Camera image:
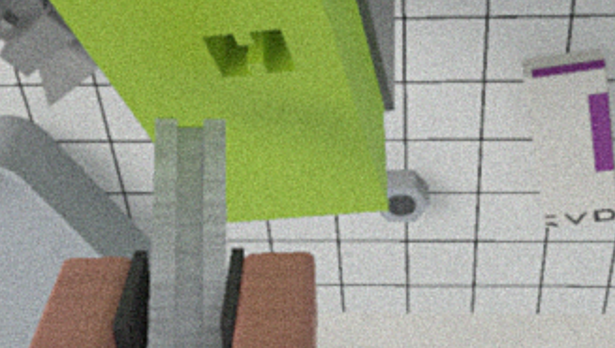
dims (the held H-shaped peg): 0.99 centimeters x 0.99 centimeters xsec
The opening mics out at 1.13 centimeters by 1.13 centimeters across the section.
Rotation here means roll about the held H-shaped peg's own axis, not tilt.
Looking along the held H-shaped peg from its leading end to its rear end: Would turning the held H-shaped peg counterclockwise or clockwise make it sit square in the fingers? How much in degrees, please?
clockwise, 11.2°
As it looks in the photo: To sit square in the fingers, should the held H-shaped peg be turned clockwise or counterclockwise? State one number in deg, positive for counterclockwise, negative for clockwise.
11.2
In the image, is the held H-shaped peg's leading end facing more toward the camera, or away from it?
away
